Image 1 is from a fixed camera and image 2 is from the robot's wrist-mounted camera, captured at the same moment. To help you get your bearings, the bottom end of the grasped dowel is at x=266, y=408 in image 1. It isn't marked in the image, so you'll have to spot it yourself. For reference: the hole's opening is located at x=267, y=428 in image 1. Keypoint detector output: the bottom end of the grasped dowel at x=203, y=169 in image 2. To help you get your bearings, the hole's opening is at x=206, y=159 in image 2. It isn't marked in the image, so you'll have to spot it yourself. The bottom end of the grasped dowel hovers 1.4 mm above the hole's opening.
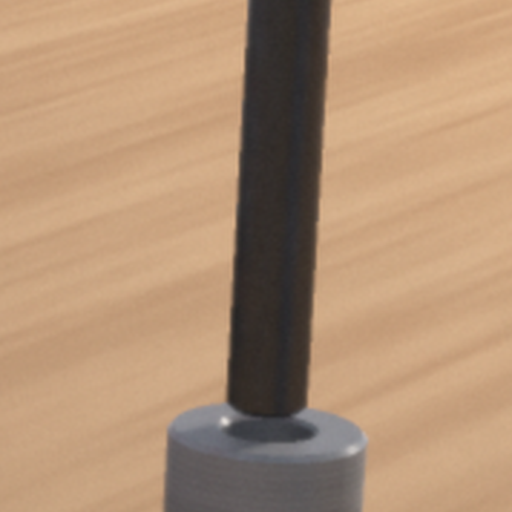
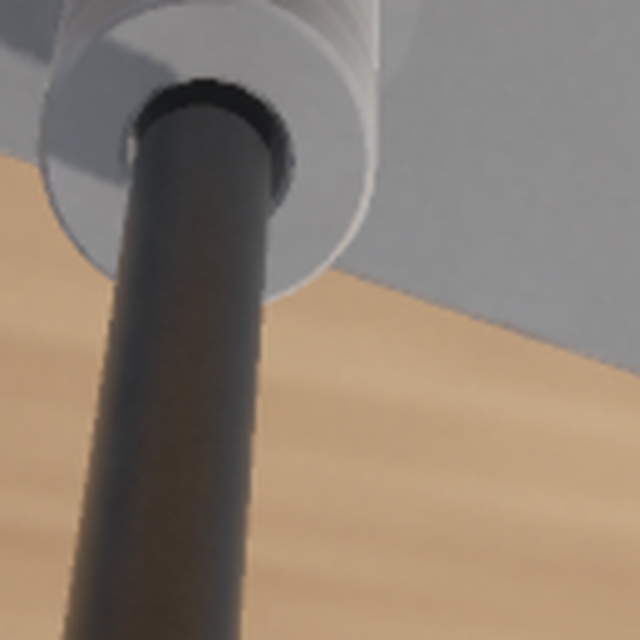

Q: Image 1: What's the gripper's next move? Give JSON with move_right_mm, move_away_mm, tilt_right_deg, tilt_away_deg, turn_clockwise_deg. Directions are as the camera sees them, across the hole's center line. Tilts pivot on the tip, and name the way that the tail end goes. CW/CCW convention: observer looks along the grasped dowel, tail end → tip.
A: {"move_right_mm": 0.2, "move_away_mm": 0.0, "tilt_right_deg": 0, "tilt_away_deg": 0, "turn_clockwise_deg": 0}
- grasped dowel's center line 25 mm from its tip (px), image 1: x=287, y=46
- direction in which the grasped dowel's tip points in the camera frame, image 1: [-0.05, 0.96, 0.27]
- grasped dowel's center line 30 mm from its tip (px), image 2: x=163, y=531
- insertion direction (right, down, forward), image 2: [0.00, -0.61, 0.79]
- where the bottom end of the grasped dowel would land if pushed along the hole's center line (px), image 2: x=204, y=155
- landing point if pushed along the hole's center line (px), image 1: x=264, y=428
